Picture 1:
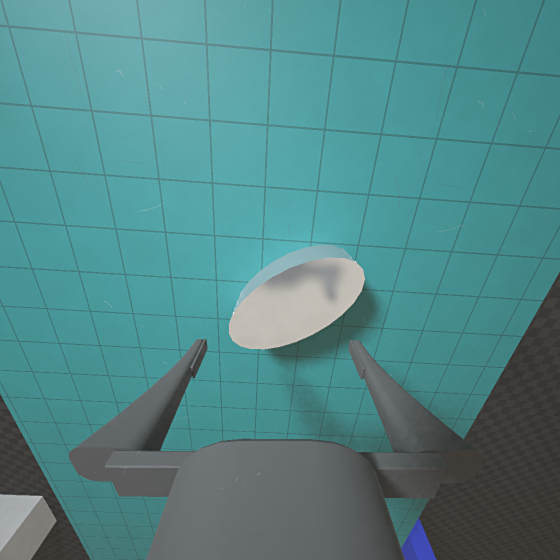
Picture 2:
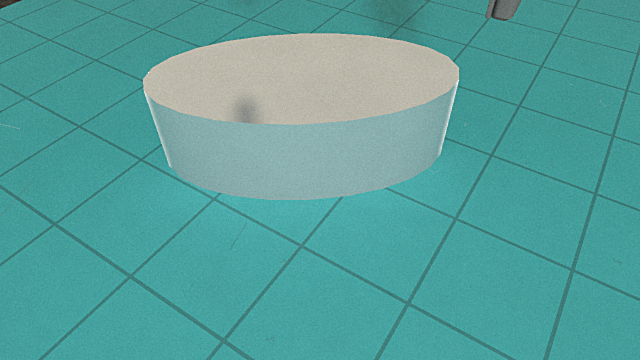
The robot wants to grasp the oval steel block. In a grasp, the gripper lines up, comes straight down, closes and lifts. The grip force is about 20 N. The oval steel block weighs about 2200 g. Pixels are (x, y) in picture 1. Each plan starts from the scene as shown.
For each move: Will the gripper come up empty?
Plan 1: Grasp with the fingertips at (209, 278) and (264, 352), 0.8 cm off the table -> Yes
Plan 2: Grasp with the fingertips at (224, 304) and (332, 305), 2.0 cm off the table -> Yes
